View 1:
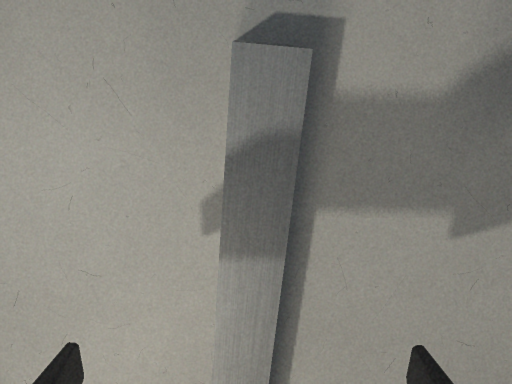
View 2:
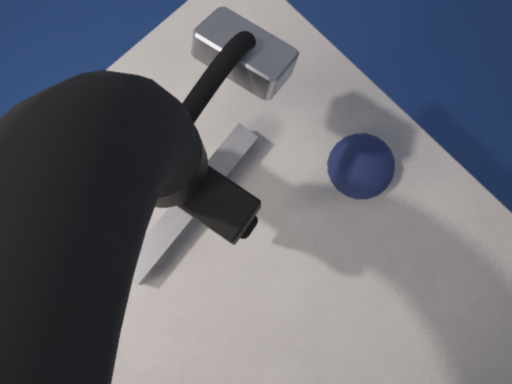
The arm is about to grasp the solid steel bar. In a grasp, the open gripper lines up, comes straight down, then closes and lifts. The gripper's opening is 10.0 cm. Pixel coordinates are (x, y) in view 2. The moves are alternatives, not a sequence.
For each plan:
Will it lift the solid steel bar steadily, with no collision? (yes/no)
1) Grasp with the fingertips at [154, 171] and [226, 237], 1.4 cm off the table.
yes
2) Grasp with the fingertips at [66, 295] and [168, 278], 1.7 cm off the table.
no
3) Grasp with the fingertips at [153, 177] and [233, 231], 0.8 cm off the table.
yes
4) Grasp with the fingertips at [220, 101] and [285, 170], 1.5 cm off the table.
no
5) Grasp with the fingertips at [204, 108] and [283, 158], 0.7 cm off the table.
no
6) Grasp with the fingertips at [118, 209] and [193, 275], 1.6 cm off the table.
no
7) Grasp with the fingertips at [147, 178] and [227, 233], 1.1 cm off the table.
yes
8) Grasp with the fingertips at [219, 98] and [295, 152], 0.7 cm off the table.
no
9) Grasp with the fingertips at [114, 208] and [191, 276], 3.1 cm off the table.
no
